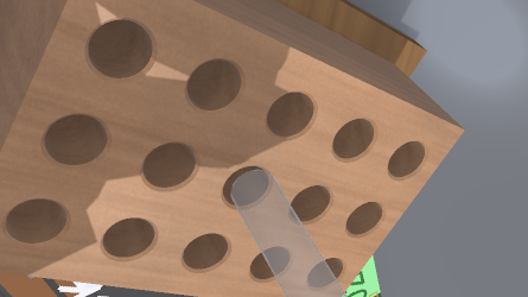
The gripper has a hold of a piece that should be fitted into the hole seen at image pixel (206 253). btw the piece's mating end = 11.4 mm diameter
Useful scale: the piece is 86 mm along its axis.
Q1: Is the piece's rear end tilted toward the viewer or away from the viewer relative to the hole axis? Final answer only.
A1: away

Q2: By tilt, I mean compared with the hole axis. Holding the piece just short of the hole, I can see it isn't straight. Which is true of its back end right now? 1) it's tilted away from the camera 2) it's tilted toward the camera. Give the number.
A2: 1

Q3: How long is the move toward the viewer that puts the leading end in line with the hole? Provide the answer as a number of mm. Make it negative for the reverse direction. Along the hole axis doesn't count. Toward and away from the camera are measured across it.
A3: -24.8

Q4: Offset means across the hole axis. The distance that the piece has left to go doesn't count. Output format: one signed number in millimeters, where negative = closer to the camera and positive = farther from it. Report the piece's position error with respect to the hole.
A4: -24.8
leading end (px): (251, 185)
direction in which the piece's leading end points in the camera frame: [-0.47, -0.71, 0.53]
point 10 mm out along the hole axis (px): (219, 277)
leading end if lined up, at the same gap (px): (220, 279)
